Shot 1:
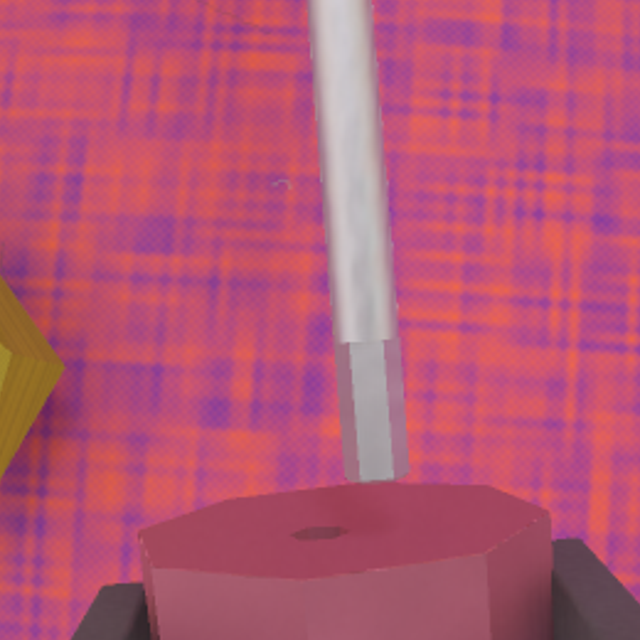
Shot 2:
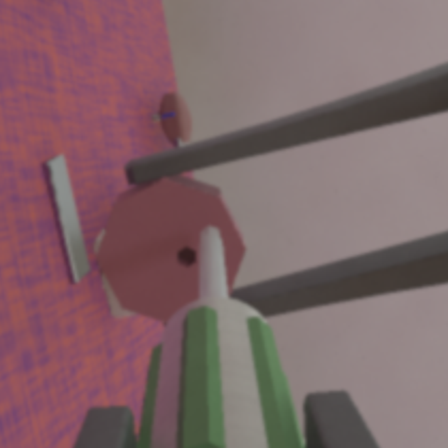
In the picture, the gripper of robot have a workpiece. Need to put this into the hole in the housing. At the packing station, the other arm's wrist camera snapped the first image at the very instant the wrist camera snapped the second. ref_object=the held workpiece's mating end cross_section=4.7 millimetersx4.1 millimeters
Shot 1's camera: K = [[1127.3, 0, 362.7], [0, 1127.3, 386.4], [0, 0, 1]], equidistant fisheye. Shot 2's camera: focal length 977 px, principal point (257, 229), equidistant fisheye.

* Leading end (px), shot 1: (377, 478)
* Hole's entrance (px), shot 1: (320, 533)
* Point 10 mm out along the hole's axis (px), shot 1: (309, 406)
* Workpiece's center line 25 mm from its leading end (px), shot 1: (349, 128)
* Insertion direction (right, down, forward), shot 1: [0.08, 0.99, 0.10]
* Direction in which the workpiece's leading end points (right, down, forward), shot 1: [0.08, 0.99, 0.09]
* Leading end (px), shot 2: (210, 235)
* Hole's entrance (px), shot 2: (186, 256)
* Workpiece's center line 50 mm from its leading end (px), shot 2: (213, 292)
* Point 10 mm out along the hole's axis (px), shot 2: (186, 266)
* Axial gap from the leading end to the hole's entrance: 5 mm
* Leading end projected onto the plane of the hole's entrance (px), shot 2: (210, 231)
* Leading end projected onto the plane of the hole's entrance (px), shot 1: (382, 547)
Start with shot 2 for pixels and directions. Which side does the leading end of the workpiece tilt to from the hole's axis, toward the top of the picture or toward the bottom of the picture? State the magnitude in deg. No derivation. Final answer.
Up, 0.2°
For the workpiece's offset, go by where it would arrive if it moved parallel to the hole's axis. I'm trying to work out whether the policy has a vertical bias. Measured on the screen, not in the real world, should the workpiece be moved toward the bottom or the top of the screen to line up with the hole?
Bottom
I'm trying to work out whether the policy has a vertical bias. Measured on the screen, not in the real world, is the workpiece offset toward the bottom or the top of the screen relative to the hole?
Top
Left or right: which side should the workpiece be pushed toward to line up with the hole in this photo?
left
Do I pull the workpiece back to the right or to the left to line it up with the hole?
left
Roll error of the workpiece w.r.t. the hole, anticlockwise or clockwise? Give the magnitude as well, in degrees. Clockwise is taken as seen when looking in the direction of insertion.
Anticlockwise, 5.9°
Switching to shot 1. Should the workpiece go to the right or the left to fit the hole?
It should go to the left.
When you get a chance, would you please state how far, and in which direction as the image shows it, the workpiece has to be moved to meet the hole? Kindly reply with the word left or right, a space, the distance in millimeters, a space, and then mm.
left 5 mm
